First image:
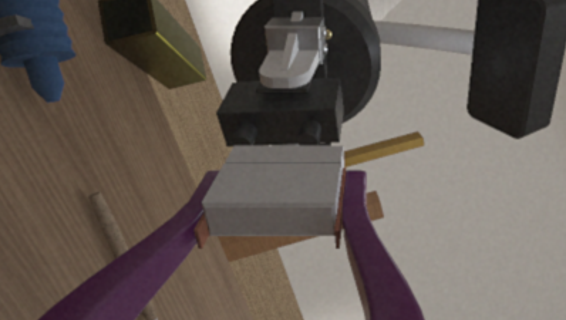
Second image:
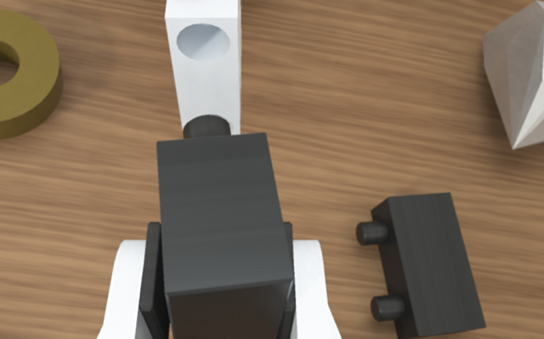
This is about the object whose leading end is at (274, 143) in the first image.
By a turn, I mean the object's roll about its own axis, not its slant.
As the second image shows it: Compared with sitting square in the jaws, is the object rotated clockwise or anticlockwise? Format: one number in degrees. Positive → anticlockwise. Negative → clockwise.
-3
